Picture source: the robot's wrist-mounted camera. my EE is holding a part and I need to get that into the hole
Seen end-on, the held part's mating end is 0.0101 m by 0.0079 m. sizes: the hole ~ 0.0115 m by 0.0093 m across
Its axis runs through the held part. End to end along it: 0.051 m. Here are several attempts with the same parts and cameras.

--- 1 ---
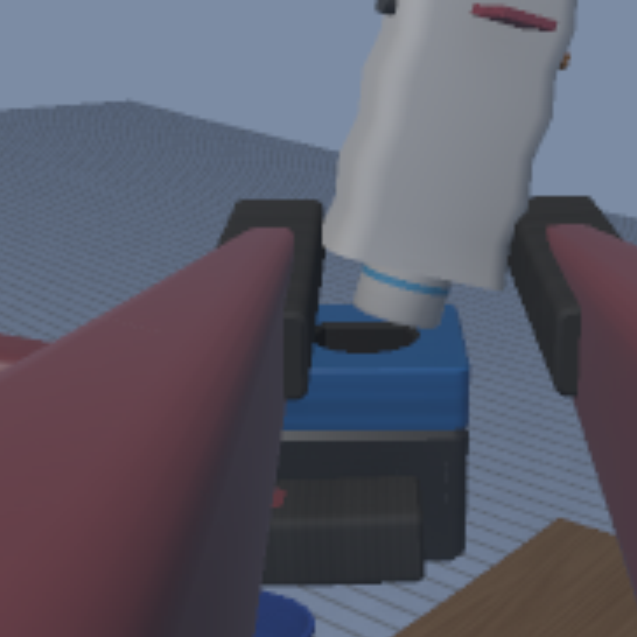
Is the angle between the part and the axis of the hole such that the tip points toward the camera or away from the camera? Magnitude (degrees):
toward, 8 degrees
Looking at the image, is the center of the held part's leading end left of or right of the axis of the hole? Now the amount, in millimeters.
right, 3.5 mm
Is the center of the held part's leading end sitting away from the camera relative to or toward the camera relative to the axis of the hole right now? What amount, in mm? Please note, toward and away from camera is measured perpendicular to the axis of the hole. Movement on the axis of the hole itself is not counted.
toward, 0.1 mm
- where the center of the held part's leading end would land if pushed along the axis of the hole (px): (395, 334)
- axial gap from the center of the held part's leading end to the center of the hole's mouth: 2.3 mm

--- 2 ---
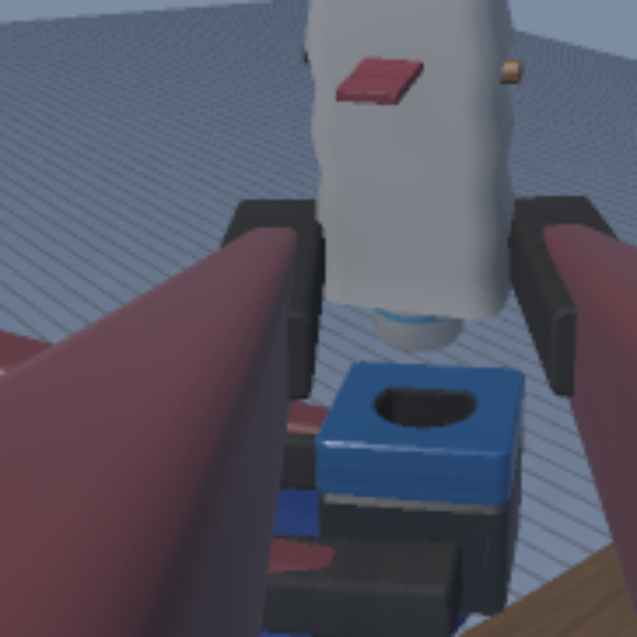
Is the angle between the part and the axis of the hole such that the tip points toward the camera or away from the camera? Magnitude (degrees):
away, 8 degrees
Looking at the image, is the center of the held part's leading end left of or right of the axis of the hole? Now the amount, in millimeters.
left, 0.6 mm
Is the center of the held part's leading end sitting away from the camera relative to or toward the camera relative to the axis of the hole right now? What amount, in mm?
toward, 3.0 mm
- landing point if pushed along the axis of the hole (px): (419, 415)
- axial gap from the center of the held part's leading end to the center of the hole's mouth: 11.3 mm

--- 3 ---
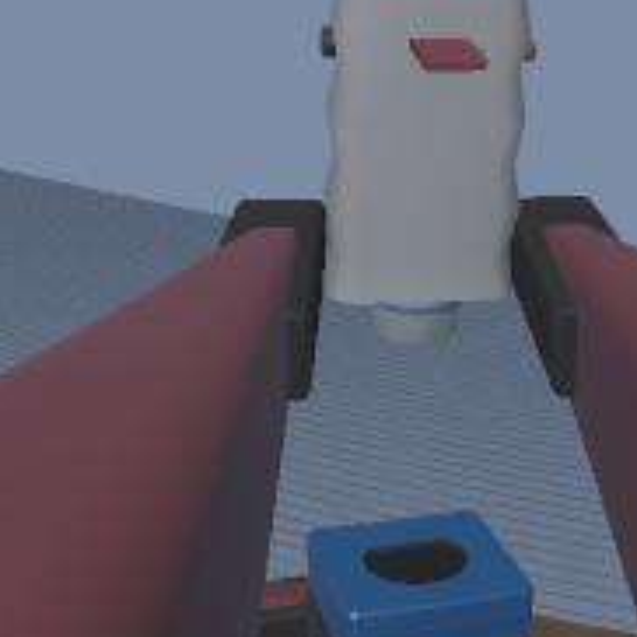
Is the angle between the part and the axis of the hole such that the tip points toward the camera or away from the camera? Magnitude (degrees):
away, 7 degrees
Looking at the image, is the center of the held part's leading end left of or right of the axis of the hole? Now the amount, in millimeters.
left, 0.6 mm
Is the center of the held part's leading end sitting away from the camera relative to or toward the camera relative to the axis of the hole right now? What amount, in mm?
away, 1.9 mm
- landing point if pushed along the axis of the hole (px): (411, 551)
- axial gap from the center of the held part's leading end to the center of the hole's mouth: 29.3 mm

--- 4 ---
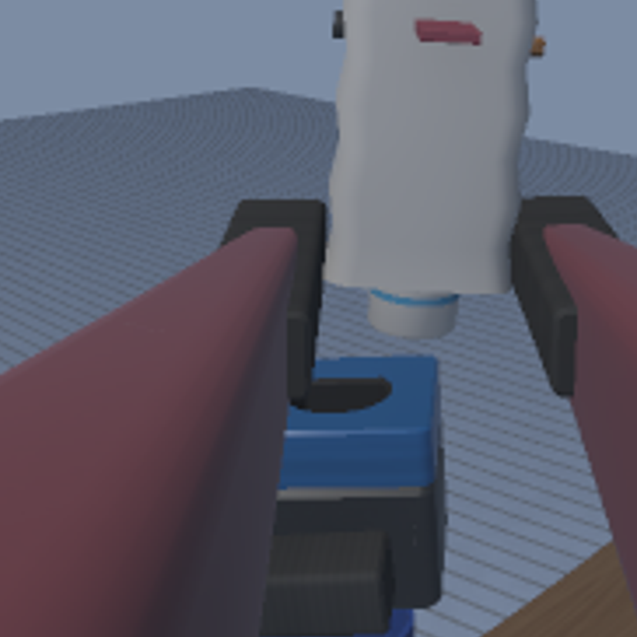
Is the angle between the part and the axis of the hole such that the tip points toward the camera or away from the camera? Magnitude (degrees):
0 degrees
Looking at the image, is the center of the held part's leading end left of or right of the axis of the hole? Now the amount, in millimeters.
right, 8.9 mm
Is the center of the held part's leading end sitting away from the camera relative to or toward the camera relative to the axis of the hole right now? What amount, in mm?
toward, 1.2 mm
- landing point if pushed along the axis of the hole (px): (415, 389)
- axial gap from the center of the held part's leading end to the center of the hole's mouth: 8.2 mm

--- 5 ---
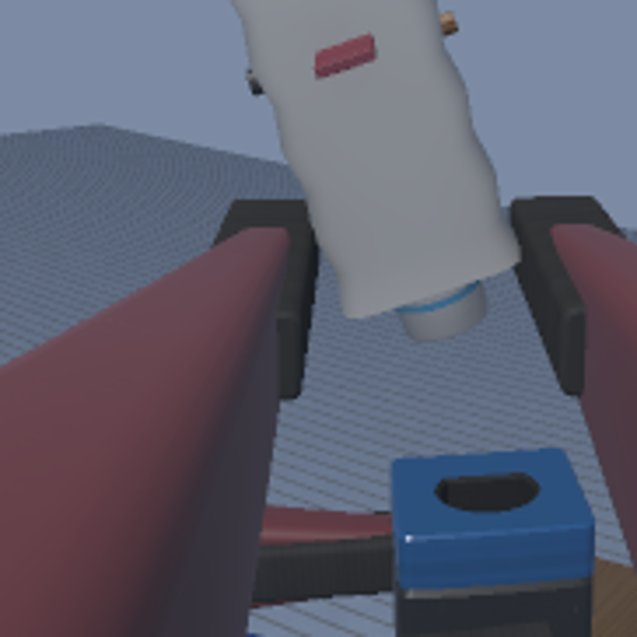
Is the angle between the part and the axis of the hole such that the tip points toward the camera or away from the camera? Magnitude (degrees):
away, 6 degrees
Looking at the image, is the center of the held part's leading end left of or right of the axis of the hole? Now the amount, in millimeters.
left, 4.4 mm
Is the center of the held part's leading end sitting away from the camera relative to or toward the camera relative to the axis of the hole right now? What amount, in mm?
toward, 1.3 mm
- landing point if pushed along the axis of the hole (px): (450, 495)
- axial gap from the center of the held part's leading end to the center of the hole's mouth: 22.2 mm

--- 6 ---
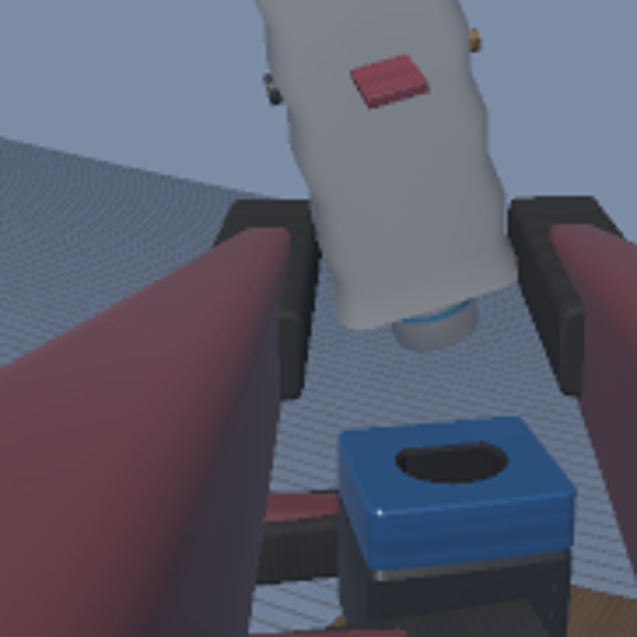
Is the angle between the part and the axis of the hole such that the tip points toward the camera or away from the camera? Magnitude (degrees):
away, 14 degrees
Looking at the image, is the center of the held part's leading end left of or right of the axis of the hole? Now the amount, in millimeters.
left, 2.0 mm
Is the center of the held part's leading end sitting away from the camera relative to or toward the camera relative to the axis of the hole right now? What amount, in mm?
away, 9.4 mm
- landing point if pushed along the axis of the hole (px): (435, 426)
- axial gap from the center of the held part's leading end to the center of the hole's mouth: 12.5 mm

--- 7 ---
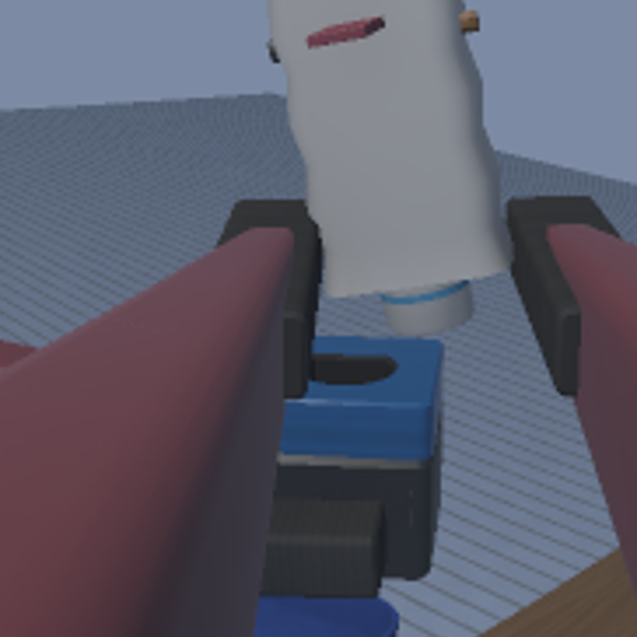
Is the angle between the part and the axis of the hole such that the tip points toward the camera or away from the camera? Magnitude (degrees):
toward, 2 degrees
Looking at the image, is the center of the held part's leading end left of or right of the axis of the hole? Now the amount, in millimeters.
right, 10.0 mm
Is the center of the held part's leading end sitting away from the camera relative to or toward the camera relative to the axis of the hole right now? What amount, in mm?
toward, 8.5 mm
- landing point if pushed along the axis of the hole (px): (431, 392)
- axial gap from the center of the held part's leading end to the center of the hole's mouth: 8.8 mm
